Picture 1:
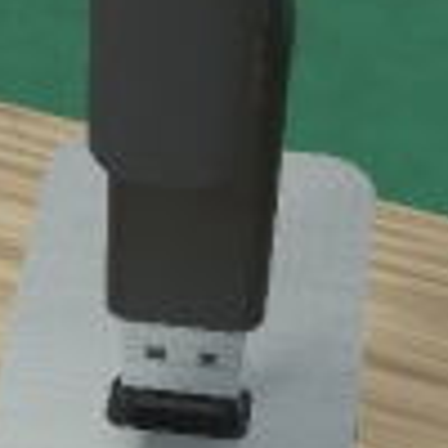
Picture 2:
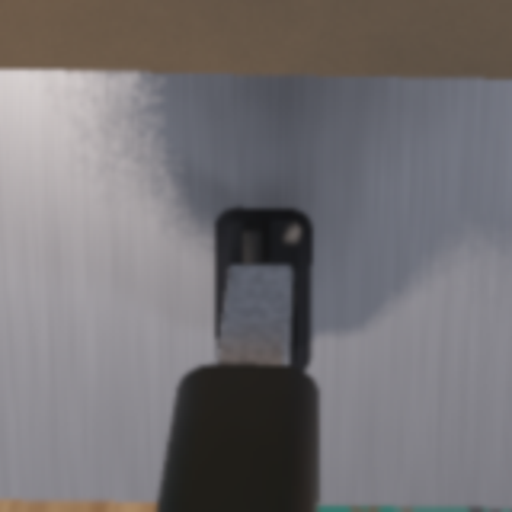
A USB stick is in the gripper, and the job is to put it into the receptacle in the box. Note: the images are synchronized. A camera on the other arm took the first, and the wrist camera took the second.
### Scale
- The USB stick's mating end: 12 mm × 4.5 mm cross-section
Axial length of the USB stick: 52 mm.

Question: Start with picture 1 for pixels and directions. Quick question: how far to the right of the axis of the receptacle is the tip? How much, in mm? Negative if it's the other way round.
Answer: 0.1
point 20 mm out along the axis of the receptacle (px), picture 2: (241, 499)
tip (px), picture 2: (260, 334)
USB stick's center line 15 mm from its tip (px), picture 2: (245, 496)
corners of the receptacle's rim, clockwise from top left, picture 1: (121, 381), (242, 395), (237, 433), (115, 418)
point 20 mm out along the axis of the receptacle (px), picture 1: (187, 272)
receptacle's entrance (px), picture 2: (263, 293)
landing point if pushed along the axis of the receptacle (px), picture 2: (265, 291)
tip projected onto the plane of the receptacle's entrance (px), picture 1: (180, 407)
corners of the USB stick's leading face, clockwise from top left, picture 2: (229, 263), (292, 264), (291, 404), (230, 403)
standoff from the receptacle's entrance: 4.9 mm
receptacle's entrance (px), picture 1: (179, 406)
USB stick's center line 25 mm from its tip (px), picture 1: (193, 200)
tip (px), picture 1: (182, 376)
